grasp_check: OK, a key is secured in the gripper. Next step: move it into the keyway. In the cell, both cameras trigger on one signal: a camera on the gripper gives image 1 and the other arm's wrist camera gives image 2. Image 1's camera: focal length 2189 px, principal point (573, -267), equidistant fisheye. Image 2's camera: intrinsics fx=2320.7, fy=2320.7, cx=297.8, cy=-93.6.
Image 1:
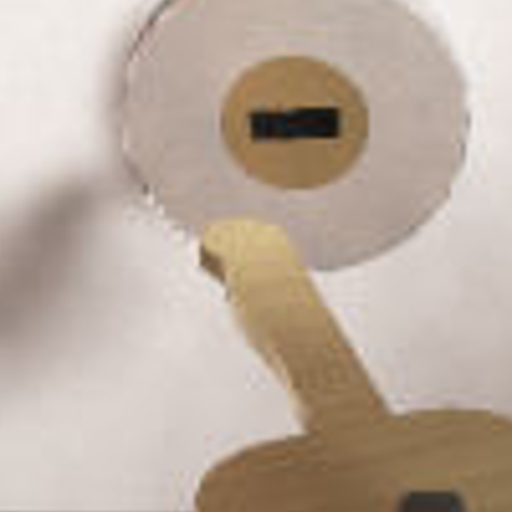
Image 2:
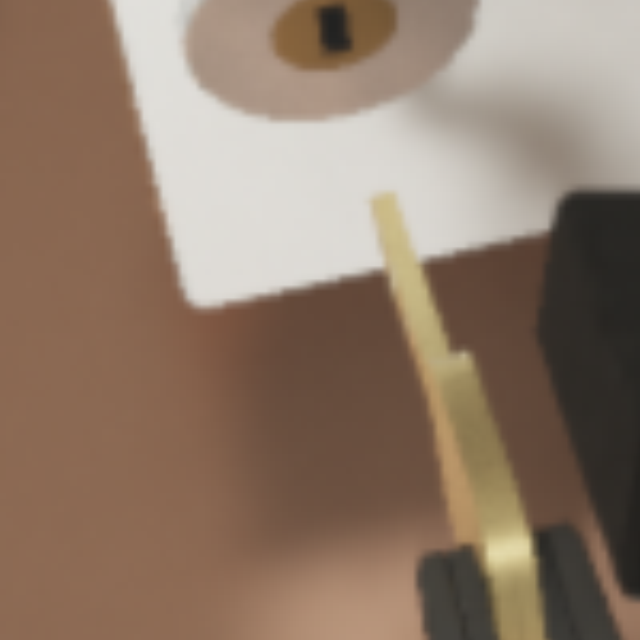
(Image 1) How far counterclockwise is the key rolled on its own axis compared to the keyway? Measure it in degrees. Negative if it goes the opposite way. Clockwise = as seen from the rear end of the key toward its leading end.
-0.1

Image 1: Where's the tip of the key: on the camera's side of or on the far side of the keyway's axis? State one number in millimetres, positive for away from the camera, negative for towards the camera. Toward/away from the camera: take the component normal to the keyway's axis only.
1.1

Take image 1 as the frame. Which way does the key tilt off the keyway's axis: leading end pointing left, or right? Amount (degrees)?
Left, 17.7°

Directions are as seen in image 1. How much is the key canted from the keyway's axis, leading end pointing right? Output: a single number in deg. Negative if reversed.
-17.7
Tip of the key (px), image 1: (228, 231)
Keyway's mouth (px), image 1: (295, 124)
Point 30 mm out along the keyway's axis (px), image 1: (281, 291)
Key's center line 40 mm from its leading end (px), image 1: (376, 500)
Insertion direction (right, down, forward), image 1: [-0.08, -0.27, 0.96]
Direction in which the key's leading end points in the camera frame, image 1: [-0.38, -0.26, 0.89]
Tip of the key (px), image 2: (381, 205)
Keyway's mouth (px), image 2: (334, 29)
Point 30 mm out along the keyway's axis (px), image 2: (398, 267)
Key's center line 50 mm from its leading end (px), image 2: (500, 570)
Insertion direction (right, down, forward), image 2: [-0.19, -0.72, 0.66]
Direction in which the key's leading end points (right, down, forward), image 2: [-0.16, -0.49, 0.86]
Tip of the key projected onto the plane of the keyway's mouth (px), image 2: (341, 56)
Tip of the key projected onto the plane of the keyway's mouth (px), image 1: (242, 128)
